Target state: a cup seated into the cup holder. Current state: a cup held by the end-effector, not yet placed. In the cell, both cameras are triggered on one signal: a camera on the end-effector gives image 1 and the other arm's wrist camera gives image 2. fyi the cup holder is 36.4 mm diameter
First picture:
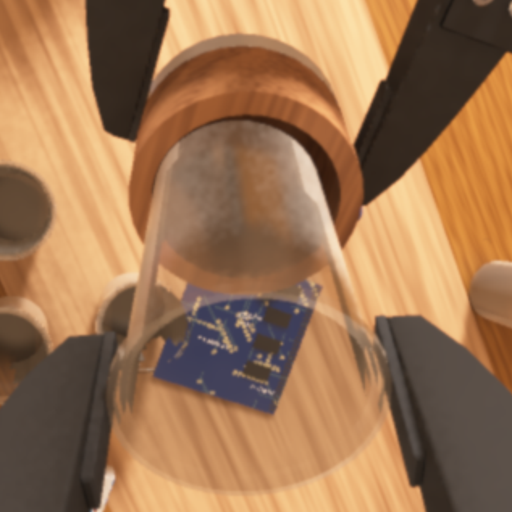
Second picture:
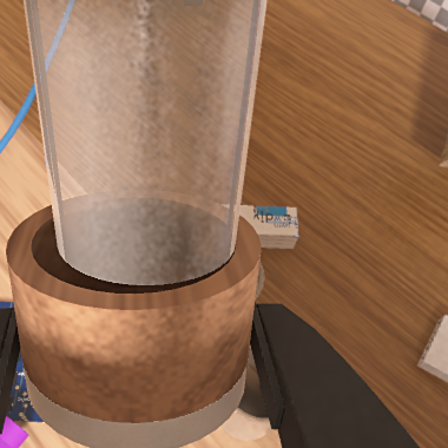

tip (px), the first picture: [237, 196]
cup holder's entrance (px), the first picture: [246, 202]
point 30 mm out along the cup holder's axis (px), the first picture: [254, 297]
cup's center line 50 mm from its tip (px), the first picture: [249, 379]
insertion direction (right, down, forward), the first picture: [-0.06, -0.59, 0.80]
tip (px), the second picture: [146, 237]
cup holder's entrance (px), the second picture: [133, 238]
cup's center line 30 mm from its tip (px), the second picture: [145, 58]
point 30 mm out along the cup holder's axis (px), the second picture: [130, 61]
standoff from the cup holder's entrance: 1 mm
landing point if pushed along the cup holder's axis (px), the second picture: [146, 240]
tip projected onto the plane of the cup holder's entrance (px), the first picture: [237, 195]
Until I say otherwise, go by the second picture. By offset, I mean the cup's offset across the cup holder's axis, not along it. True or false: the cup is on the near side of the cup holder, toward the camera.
True
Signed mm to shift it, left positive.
2 mm
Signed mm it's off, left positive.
-2 mm
